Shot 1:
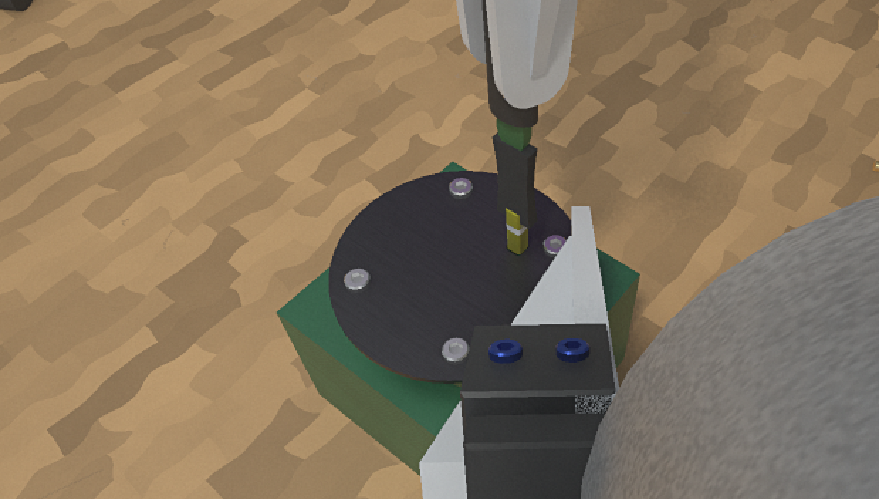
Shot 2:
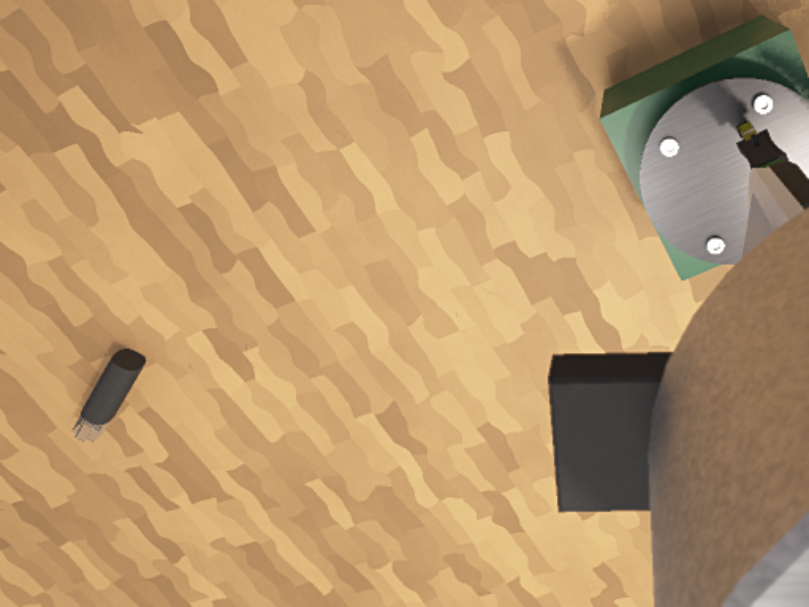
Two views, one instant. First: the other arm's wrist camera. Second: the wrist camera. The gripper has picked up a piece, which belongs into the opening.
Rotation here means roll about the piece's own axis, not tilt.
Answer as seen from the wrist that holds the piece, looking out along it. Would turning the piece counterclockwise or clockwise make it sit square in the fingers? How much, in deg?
25 degrees clockwise

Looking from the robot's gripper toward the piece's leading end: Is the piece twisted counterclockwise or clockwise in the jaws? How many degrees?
25 degrees counterclockwise

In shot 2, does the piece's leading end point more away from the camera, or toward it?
away

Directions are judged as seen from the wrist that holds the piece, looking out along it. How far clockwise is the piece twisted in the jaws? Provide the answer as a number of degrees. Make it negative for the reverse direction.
-25
